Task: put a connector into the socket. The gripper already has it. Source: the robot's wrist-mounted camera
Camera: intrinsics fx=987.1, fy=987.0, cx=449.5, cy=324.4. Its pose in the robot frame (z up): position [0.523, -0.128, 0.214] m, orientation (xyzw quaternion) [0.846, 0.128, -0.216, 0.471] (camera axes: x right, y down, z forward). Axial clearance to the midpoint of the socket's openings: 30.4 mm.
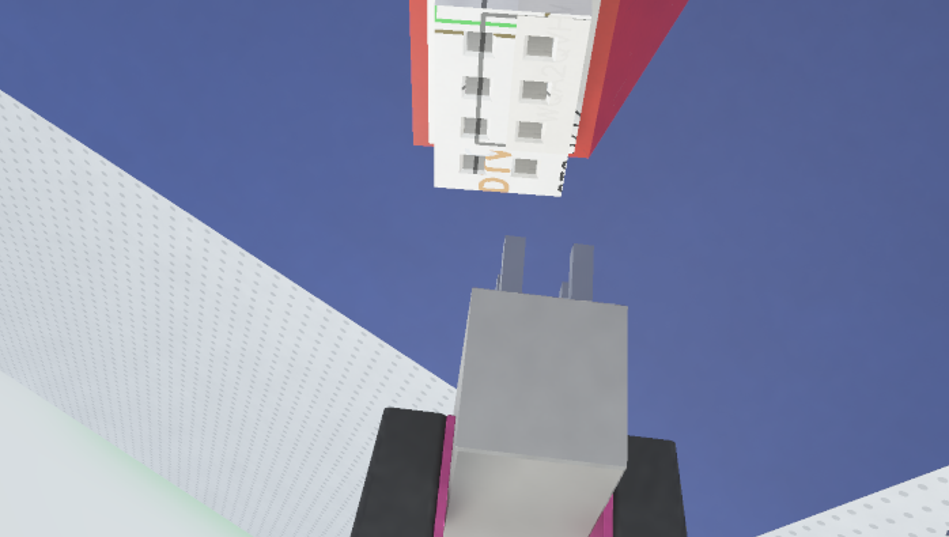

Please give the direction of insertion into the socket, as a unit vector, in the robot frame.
[-0.41, 0.00, -0.91]

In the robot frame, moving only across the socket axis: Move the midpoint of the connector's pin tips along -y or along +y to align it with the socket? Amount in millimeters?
2.3 mm +y

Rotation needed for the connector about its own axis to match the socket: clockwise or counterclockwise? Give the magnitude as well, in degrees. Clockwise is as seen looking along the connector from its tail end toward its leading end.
3 degrees counterclockwise

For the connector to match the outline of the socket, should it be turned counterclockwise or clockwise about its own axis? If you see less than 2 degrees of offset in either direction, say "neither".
counterclockwise

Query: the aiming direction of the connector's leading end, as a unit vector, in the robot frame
[-0.40, -0.01, -0.92]

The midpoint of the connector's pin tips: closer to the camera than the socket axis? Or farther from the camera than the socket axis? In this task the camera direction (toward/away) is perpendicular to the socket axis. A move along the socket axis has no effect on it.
farther

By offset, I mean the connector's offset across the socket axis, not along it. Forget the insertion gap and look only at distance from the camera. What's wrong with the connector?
Too far from the camera.

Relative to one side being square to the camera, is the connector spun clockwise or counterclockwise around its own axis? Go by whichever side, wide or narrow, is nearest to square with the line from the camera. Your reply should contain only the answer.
clockwise

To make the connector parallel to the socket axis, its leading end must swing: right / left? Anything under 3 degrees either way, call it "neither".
neither

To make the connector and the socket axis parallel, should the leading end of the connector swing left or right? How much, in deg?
1 degree left

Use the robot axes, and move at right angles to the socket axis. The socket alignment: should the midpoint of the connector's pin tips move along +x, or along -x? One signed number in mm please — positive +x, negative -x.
-5.2

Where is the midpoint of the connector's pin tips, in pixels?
[534, 301]

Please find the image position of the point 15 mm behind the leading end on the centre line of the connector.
[527, 405]

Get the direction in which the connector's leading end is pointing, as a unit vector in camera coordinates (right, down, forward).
[0.10, -0.84, 0.53]

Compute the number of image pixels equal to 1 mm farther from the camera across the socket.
5.0

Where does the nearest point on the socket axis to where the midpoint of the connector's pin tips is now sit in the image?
[490, 288]

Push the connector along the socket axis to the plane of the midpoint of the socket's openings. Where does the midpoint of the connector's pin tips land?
[543, 125]
